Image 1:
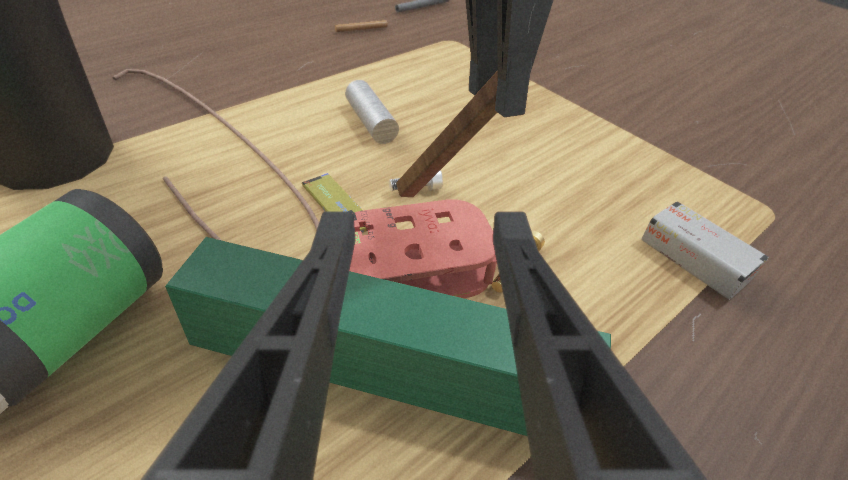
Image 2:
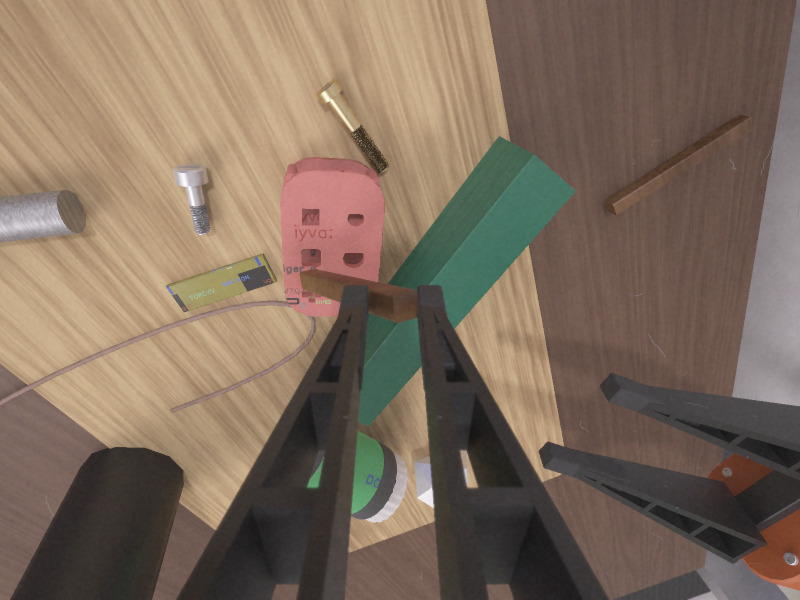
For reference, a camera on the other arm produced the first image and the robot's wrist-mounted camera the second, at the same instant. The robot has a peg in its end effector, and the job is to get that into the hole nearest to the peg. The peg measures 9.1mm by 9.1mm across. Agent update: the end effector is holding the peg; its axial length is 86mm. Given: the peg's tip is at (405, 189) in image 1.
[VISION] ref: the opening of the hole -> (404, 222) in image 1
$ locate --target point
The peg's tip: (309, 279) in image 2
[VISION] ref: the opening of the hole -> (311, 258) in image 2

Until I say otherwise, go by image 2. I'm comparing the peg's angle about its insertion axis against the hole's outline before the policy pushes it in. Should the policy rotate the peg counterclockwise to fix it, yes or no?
No.
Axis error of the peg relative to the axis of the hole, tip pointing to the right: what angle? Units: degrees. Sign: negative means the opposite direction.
-20.1
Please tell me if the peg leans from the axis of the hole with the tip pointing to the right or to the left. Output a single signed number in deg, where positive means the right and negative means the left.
-20.1
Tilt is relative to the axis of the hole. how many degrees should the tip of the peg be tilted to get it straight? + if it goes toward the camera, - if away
+23.2°
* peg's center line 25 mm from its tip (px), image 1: (430, 163)
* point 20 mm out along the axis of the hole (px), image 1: (406, 193)
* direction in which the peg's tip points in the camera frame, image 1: [-0.51, 0.44, 0.74]
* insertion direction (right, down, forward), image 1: [-0.07, 0.72, 0.69]
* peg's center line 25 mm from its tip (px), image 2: (329, 284)
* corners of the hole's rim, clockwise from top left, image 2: (301, 248), (321, 249), (321, 266), (301, 266)
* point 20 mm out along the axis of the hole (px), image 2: (311, 276)
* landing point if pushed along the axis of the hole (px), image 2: (309, 258)
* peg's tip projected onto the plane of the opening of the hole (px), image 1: (403, 221)
